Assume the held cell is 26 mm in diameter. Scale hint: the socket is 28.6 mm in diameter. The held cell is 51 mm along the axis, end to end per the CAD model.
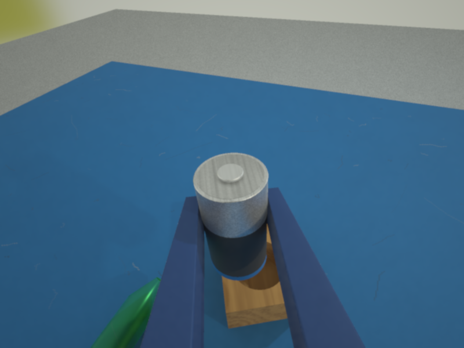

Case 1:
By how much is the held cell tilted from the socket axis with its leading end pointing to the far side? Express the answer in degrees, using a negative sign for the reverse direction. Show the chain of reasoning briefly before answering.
If it were straight, the held cell would be seen about 30° from end-on
It's seen about 32° from end-on
Its upper end leans 32 - 30 = 2° to the far side, so its leading end points to the near side
Final answer: -2

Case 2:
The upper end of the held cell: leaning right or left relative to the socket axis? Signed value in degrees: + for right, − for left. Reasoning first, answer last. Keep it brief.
Leading end at (238, 254)
50 mm back along its center line: (230, 174)
If it were straight, that would be at (234, 177)
The difference has a component of 4.4 px left
At about 2.91 px/mm, that's 4.4 / 2.91 = 1.5 mm
Its upper end leans asin(1.5 / 50) = 2° that way, so its leading end points right
Final answer: -2

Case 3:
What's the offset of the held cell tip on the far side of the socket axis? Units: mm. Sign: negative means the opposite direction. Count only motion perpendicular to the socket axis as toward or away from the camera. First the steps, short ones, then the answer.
Leading end at (238, 254), socket at (258, 263)
Gap along the axis ≈ 19.2 mm
Pushed straight in, it lands at (239, 273)
Its miss has a component of 10.9 px to the near side
Scale that way ≈ 1.79 px/mm
Offset = 10.9 / 1.79 = 6.1 mm
Final answer: -6.1

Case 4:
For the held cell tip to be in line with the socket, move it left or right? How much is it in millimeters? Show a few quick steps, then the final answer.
Leading end at (238, 254), socket at (258, 263)
Gap along the axis ≈ 19.2 mm
Pushed straight in, it lands at (239, 273)
Its miss has a component of 18.7 px left
Scale that way ≈ 1.89 px/mm
Offset = 18.7 / 1.89 = 9.9 mm
Final answer: Right, 9.9 mm
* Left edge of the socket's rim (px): (231, 262)
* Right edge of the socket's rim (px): (285, 263)
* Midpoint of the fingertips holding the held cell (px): (233, 203)
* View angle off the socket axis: 28 deg
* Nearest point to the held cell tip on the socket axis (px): (259, 243)
